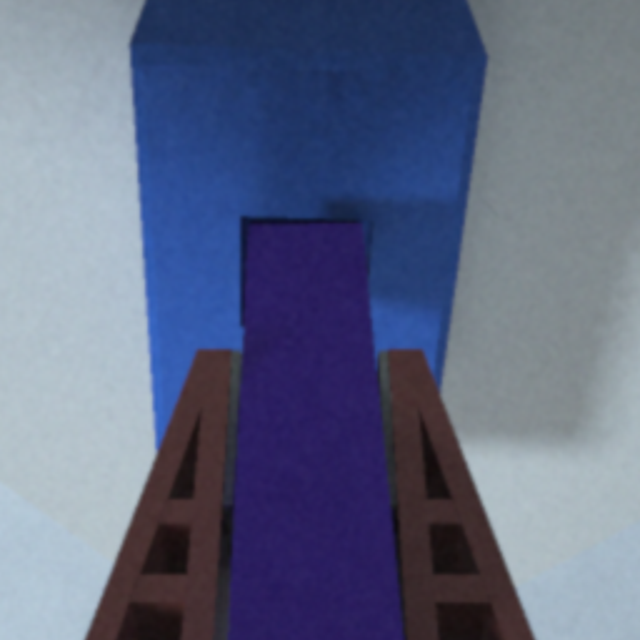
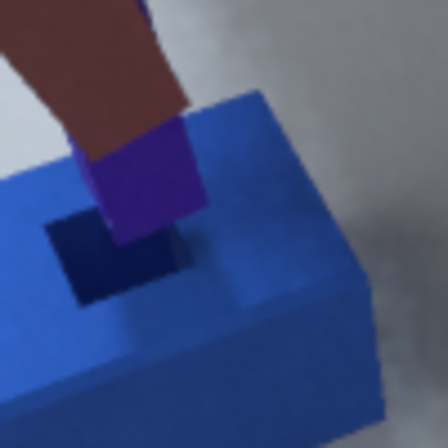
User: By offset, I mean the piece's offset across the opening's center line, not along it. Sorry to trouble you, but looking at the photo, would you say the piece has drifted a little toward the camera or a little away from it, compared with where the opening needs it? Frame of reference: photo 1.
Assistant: toward

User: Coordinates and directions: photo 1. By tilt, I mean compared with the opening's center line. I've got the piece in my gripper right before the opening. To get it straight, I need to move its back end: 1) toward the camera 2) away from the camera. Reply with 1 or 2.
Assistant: 1

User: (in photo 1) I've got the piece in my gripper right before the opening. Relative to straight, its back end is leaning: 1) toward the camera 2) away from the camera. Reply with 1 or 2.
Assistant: 2

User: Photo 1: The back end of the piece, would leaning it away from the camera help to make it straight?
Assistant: No
